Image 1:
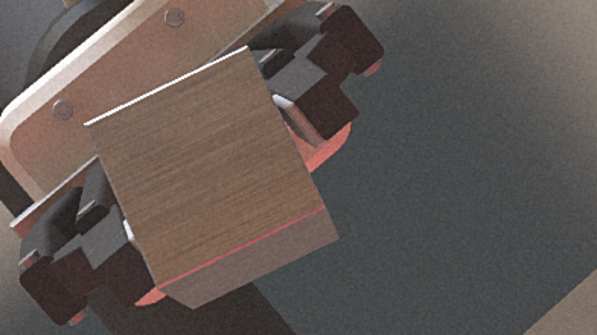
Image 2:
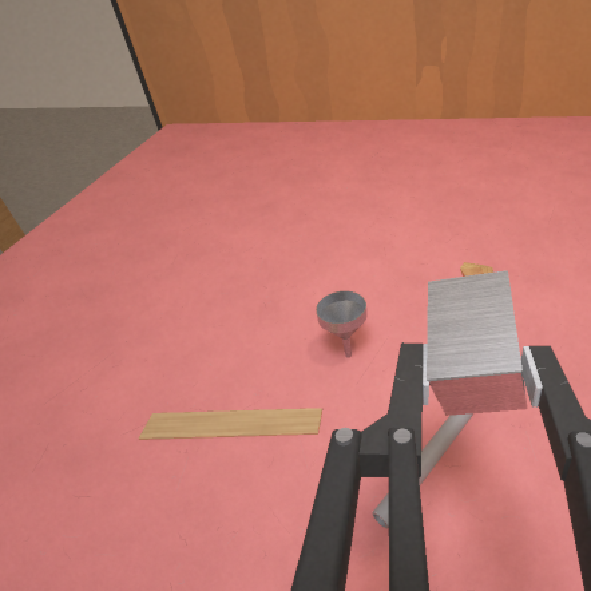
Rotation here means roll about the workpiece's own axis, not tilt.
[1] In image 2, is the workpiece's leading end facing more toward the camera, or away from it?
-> away
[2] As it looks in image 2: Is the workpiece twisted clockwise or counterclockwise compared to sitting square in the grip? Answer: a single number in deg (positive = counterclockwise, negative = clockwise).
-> +15
